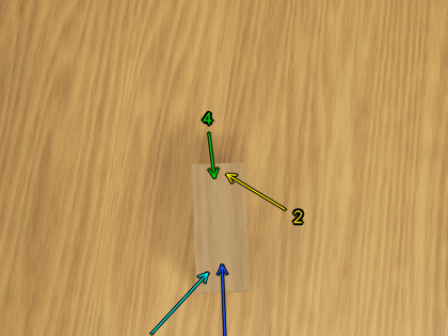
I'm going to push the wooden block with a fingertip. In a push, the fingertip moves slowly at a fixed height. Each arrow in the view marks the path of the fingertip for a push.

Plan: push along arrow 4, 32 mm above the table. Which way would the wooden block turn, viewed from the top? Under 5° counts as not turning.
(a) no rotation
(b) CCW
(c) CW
a
